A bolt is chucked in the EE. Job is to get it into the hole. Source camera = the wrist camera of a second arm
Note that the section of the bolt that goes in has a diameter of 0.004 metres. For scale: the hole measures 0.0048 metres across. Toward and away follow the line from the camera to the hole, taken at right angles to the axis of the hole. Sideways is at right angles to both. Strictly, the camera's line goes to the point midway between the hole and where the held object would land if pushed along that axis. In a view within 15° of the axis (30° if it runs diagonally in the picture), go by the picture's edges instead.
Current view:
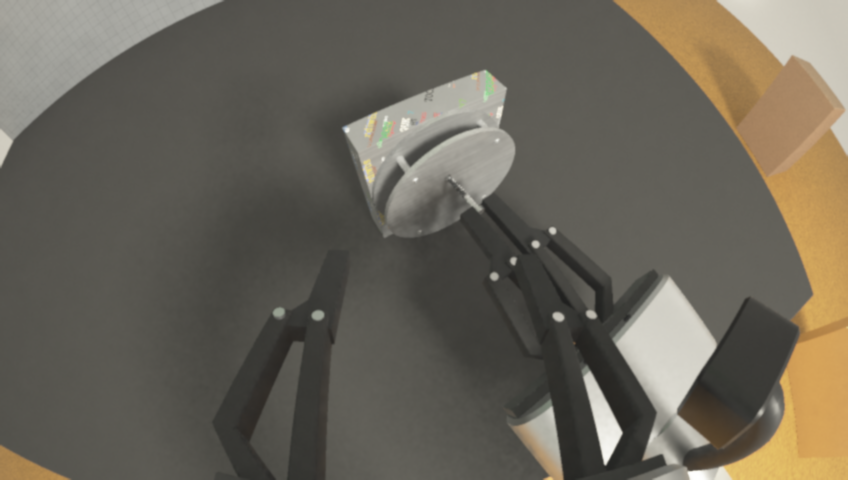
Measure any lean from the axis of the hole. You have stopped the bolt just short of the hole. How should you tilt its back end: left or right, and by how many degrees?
Left, 4°
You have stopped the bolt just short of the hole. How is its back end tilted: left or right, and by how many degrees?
Right, 4°
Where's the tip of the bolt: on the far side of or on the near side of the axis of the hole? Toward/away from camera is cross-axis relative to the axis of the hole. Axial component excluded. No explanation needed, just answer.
Near side
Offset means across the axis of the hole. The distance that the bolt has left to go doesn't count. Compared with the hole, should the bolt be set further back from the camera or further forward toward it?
Further back
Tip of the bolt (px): [449, 178]
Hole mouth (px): [447, 177]
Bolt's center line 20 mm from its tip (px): [468, 199]
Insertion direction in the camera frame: [-0.50, -0.77, 0.38]
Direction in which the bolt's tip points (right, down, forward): [-0.57, -0.73, 0.36]
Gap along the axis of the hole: 3.8 mm
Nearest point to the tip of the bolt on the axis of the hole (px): [450, 181]
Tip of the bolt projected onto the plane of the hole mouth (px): [446, 174]
